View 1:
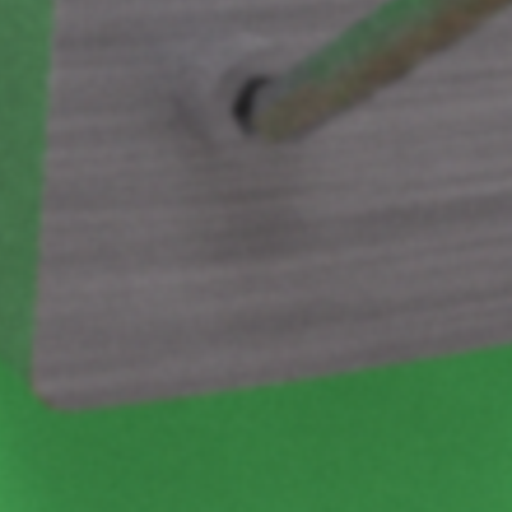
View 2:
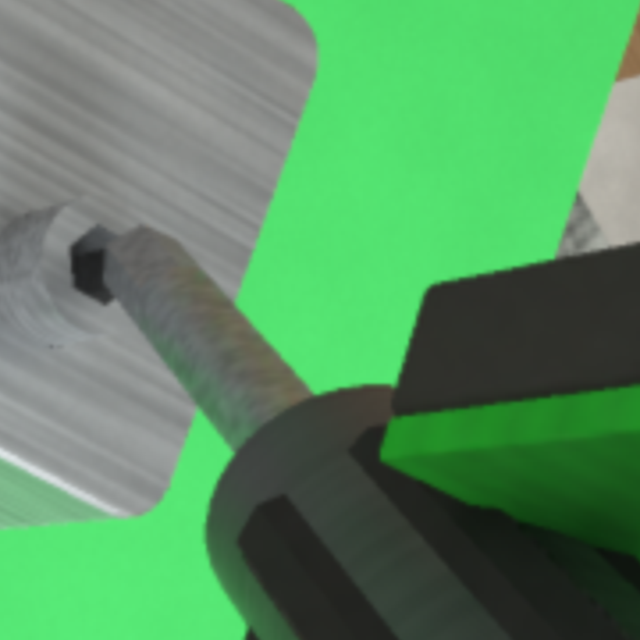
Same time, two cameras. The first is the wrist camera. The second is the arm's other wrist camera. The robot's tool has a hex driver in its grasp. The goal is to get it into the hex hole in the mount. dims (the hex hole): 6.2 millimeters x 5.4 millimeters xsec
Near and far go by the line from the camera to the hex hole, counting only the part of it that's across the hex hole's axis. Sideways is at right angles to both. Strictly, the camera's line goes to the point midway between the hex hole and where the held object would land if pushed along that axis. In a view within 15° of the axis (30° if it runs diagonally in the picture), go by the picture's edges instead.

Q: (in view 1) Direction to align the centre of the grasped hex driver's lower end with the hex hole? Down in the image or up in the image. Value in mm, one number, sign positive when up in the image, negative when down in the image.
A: +0.4

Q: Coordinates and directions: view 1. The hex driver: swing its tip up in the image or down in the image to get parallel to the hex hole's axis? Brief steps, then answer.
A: Tip at (274, 117)
20 mm back along its center line: (408, 31)
If it were straight, that would be at (397, 183)
The difference has a component of 140.3 px up in the image
At about 12.9 px/mm, that's 140.3 / 12.9 = 10.9 mm
Its rear end leans asin(10.9 / 20) = 33° that way, so its tip points down in the image
Final answer: up

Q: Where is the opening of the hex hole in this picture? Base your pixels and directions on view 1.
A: (262, 105)

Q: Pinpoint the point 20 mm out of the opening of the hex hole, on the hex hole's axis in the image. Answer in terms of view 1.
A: (381, 169)

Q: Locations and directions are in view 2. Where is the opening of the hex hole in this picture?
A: (101, 264)

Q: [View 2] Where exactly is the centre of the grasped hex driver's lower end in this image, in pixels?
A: (138, 259)

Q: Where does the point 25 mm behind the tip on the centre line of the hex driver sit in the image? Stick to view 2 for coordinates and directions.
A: (242, 385)

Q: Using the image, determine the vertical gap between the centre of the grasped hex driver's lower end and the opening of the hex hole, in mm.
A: 3.5

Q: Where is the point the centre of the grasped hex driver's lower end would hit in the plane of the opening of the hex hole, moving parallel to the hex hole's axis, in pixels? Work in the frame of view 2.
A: (108, 267)

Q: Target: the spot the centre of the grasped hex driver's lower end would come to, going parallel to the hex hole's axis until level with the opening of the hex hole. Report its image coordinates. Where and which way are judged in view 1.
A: (256, 107)
